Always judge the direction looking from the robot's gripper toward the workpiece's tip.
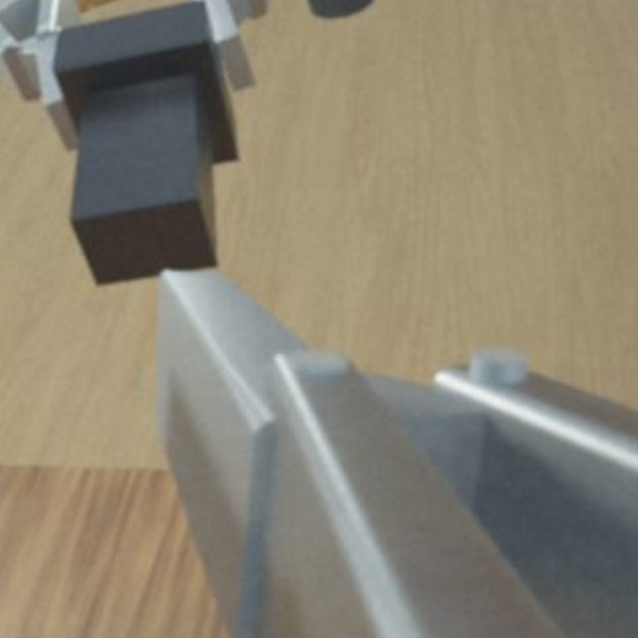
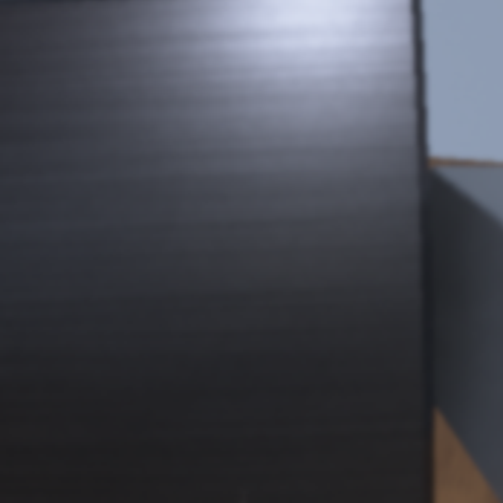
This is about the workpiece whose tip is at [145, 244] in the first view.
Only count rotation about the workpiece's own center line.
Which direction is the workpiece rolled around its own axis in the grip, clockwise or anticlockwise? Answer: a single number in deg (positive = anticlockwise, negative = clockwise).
4
